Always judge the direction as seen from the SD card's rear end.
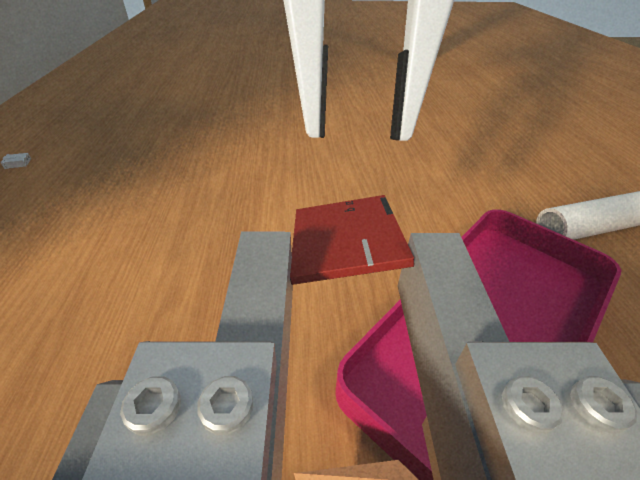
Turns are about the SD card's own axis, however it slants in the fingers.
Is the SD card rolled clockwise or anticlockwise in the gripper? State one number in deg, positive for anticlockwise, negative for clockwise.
11
